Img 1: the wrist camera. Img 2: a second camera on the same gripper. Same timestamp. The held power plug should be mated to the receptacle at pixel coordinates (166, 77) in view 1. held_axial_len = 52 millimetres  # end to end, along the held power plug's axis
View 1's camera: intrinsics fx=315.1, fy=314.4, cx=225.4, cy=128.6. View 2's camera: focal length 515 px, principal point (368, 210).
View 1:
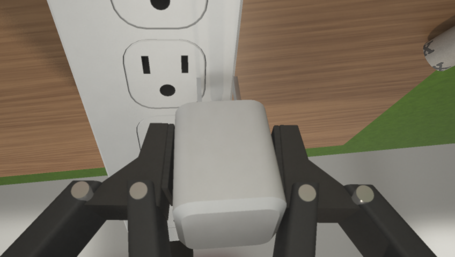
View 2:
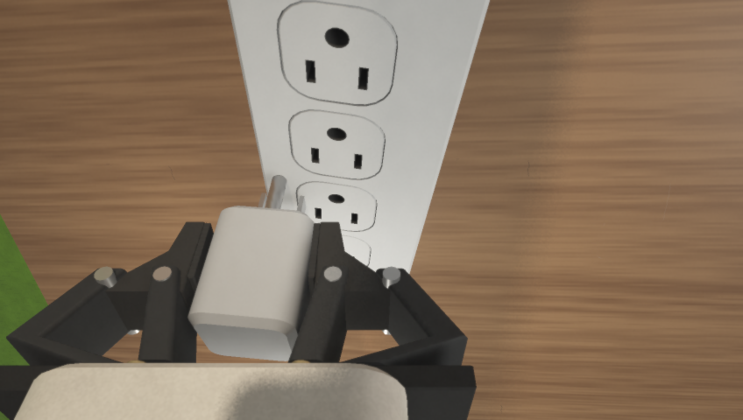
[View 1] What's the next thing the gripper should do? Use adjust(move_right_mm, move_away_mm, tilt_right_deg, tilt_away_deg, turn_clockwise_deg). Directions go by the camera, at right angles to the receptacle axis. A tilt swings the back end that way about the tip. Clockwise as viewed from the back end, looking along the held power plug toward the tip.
adjust(-17.3, -8.5, 2, -3, 3)
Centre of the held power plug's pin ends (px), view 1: (216, 93)
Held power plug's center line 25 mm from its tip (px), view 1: (222, 148)
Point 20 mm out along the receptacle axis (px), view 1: (166, 118)
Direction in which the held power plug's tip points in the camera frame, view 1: [-0.08, -0.77, 0.64]
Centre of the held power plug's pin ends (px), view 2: (282, 190)
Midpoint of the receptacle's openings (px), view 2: (336, 208)
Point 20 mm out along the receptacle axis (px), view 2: (325, 260)
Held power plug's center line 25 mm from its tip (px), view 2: (266, 256)
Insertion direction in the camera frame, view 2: [0.13, -0.84, 0.53]
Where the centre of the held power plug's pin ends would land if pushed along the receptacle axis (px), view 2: (282, 188)
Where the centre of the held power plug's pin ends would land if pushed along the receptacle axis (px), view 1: (216, 92)
